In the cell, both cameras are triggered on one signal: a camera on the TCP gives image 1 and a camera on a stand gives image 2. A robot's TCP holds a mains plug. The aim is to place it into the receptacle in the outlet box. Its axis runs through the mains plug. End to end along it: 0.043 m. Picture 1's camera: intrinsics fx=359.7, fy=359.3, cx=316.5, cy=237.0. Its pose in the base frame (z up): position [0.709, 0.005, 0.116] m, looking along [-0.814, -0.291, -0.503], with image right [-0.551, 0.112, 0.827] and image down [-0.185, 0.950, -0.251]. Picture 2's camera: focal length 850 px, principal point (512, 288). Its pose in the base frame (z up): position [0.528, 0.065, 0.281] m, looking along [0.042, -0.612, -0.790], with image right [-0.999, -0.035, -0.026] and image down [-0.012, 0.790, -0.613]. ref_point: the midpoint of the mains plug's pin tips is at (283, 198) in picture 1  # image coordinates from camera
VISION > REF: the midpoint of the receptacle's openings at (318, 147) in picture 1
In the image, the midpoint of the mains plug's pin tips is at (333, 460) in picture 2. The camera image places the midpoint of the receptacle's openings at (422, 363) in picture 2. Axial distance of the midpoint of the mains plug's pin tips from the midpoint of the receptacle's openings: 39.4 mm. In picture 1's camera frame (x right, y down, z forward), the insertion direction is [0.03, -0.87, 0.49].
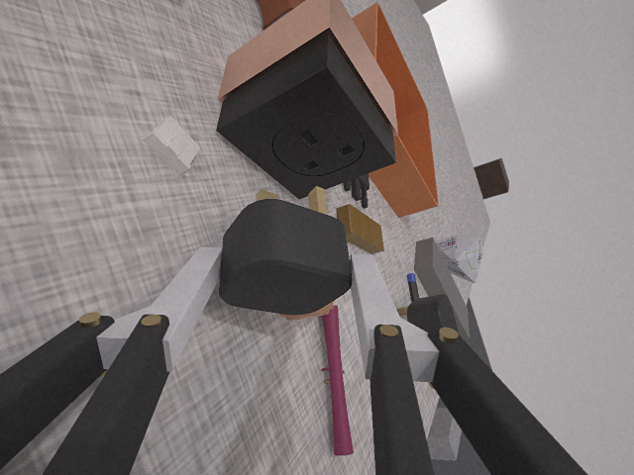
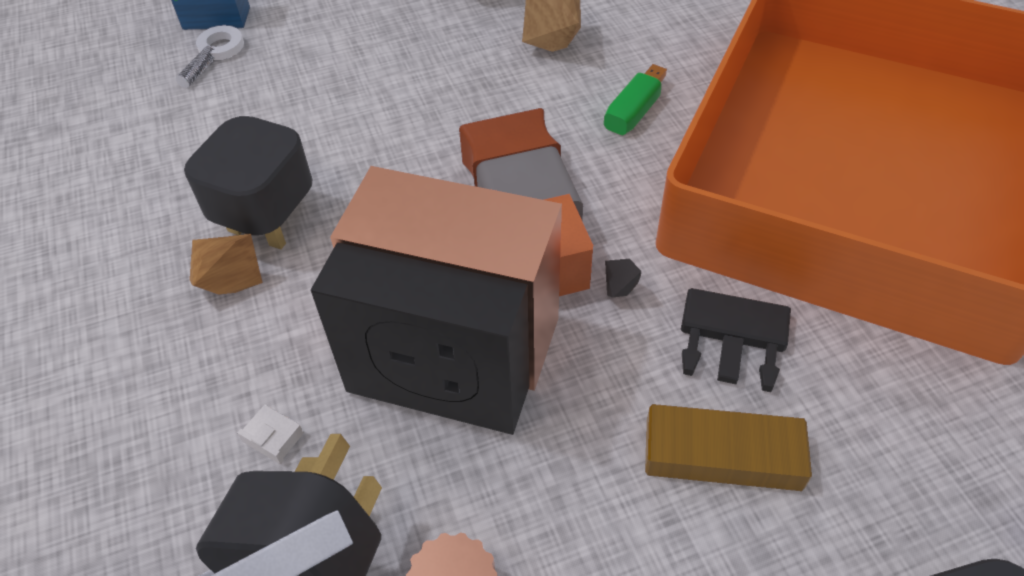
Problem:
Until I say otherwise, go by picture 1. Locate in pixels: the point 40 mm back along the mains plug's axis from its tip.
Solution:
(285, 285)
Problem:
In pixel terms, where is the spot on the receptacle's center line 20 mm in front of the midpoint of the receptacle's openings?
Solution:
(316, 179)
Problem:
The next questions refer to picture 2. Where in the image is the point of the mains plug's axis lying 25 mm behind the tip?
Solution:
(299, 527)
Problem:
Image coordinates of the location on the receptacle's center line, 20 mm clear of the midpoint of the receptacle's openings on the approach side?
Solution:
(400, 413)
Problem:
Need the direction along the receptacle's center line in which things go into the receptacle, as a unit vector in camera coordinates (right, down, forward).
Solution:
[0.29, -0.76, 0.58]
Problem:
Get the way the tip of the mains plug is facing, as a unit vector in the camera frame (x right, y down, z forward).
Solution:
[0.27, -0.69, 0.67]
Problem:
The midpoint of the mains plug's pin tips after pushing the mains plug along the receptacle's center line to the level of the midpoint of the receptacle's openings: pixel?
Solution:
(379, 361)
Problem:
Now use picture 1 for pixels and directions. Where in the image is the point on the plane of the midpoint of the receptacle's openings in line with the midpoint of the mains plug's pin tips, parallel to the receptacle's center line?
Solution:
(289, 131)
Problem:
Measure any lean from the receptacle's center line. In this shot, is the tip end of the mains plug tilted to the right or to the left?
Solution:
It's tilted to the left.
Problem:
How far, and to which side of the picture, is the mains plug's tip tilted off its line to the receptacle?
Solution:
6° to the left
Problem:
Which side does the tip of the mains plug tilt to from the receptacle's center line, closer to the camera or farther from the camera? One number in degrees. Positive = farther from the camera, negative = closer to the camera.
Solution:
4
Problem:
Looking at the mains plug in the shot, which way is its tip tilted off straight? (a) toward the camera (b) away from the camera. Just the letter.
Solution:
b
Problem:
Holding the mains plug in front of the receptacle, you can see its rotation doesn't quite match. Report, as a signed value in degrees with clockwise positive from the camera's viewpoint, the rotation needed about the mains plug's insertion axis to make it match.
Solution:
+22 degrees
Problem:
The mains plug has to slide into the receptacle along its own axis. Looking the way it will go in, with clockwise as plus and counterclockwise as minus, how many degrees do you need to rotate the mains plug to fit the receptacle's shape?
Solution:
+22°
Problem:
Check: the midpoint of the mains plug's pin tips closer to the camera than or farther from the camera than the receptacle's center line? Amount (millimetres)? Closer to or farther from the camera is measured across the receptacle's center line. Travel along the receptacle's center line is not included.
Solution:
Closer, 10 mm
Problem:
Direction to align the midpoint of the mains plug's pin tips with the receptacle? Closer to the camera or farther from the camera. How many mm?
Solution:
Farther, 10 mm
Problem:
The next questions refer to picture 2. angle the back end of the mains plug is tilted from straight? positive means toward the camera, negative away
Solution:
+7°
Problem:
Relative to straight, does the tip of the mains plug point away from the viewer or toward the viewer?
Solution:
away
